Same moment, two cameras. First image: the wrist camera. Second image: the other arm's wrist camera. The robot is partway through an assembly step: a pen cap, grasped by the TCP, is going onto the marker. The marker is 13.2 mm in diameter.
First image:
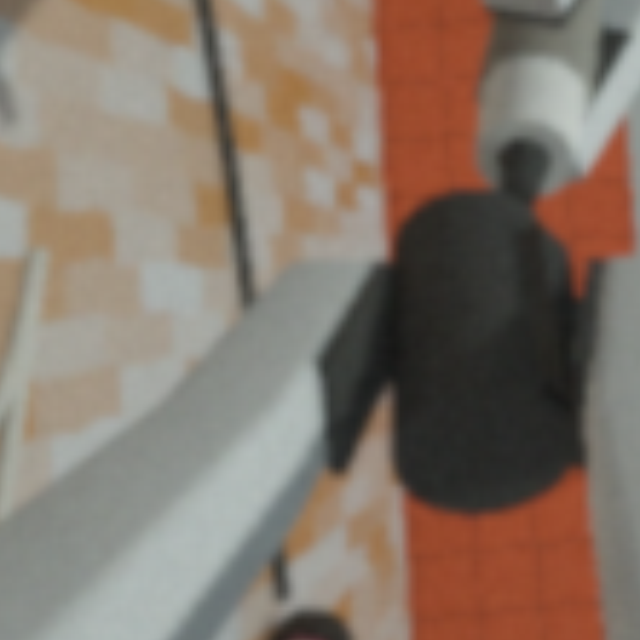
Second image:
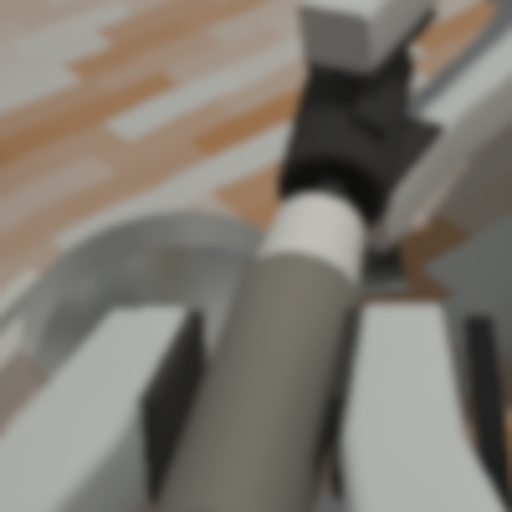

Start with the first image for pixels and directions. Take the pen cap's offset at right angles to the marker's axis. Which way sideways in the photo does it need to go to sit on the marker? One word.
right

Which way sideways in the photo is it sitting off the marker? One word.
left

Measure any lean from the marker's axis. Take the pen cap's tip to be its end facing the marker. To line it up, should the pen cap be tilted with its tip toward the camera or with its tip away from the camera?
Tilt it 3° with its tip toward the camera.

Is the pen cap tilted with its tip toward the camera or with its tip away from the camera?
It's tilted 3° with its tip away from the camera.

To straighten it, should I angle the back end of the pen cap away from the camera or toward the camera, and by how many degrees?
Away from the camera, 3 degrees

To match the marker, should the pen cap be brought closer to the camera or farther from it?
Closer

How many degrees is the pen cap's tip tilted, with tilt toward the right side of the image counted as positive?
-10°
